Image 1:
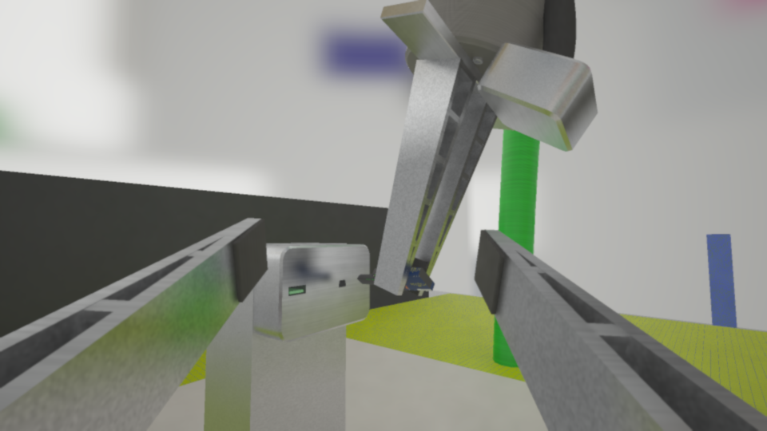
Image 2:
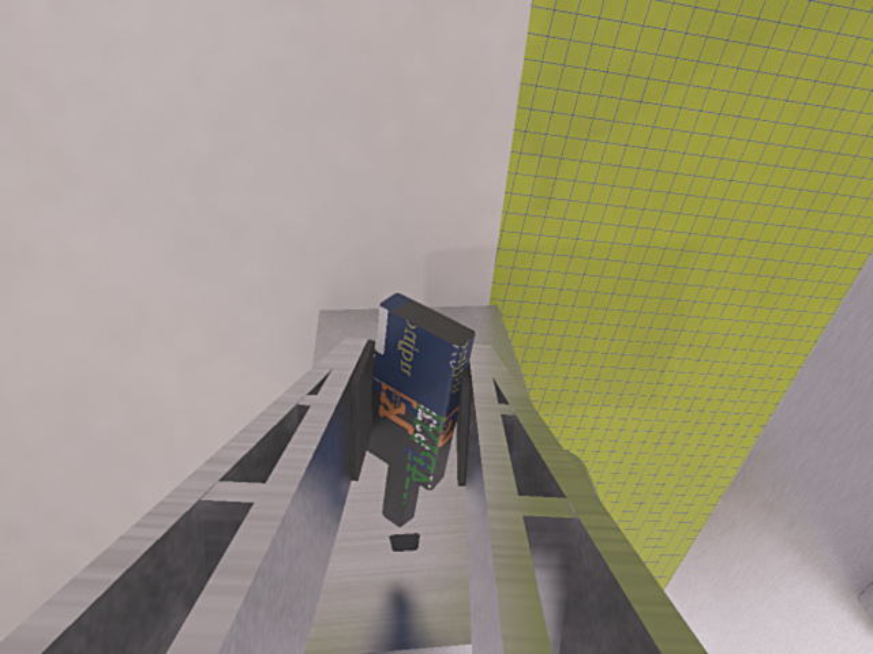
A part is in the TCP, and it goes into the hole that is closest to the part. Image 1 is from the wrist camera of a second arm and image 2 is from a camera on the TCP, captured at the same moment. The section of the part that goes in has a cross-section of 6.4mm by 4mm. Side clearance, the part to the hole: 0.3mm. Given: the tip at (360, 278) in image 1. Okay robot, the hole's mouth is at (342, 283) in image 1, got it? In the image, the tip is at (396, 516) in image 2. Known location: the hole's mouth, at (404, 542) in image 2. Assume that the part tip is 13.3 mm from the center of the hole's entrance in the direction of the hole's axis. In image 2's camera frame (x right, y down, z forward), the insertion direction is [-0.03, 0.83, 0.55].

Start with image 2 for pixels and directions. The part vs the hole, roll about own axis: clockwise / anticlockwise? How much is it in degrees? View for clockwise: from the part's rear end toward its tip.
Clockwise, 39°
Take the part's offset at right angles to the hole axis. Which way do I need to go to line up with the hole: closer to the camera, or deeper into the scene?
Deeper into the scene.
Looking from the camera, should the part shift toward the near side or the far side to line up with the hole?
Far side
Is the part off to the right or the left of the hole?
It's off to the left.
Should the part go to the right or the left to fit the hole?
It should go to the right.
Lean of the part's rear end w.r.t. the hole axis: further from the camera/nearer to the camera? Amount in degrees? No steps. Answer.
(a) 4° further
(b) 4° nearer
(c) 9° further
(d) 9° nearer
b
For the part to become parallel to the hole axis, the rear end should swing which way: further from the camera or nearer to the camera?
Further
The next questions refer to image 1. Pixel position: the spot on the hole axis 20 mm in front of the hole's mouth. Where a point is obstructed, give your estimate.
(366, 285)
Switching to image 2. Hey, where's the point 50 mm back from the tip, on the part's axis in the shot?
(426, 320)
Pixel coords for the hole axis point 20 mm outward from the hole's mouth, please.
(404, 480)
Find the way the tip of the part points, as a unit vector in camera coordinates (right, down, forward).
[-0.13, 0.79, 0.59]
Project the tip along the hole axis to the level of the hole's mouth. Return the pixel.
(397, 557)
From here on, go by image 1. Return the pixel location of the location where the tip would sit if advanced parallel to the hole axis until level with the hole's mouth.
(344, 277)
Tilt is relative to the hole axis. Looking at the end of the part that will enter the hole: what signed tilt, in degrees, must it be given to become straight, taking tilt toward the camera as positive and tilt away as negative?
6°
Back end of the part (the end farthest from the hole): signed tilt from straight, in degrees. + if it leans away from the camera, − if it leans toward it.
-6°
